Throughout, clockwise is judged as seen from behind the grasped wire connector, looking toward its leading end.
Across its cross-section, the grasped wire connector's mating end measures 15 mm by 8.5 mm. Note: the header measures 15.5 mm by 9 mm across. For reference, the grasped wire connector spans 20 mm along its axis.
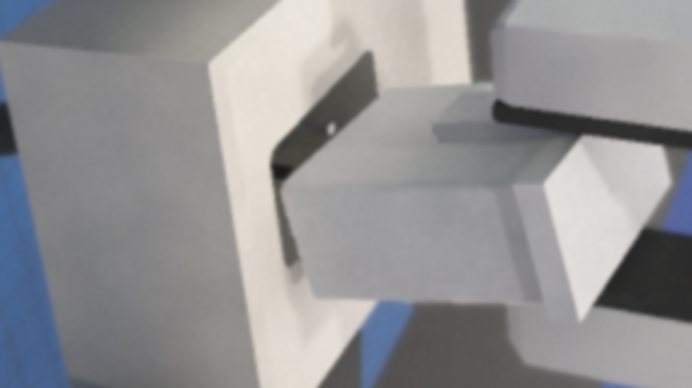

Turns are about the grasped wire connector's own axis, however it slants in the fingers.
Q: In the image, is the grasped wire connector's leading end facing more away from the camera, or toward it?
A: away

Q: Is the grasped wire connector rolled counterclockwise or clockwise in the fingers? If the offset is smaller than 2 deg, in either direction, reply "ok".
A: clockwise

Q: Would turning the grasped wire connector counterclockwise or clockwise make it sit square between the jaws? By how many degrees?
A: 4 deg counterclockwise
